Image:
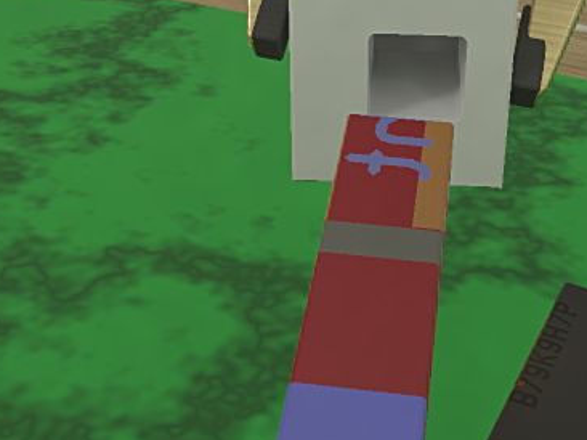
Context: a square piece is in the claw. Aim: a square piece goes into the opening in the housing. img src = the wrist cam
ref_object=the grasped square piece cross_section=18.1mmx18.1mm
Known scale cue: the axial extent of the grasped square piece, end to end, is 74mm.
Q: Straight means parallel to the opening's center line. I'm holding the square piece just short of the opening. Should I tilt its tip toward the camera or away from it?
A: Away from the camera.
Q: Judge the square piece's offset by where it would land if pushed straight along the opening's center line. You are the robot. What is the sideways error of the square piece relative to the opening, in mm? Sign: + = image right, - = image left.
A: -2.8 mm
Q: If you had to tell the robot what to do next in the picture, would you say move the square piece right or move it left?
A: I'd say move it right.
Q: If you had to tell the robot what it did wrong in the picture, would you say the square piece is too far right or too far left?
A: I'd say it's too far left.
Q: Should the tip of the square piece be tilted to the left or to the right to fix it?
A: The tip should be tilted to the left.
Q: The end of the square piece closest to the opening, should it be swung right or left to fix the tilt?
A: It should be swung left.
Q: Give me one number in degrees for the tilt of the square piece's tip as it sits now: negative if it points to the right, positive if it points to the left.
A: -4.7°
